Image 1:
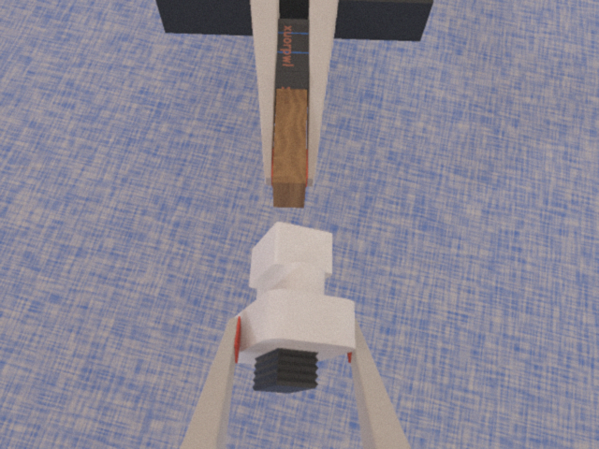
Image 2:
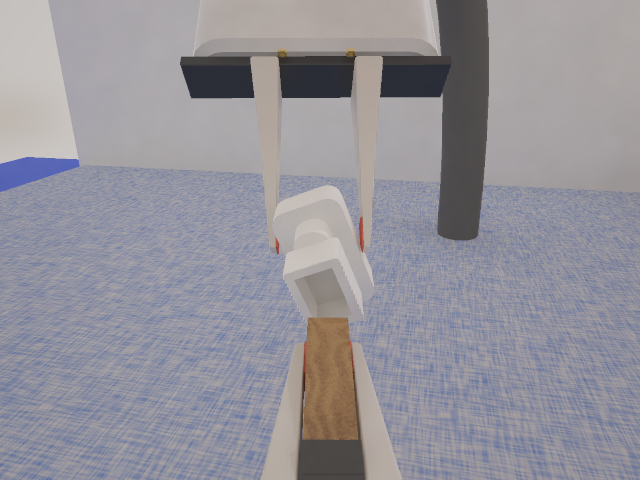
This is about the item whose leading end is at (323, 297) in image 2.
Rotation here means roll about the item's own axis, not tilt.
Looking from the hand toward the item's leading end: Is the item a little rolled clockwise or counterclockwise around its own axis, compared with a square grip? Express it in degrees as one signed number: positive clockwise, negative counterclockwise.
+21
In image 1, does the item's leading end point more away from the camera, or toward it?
Away
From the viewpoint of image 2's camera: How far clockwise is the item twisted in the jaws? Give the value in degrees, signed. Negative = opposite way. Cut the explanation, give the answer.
-21
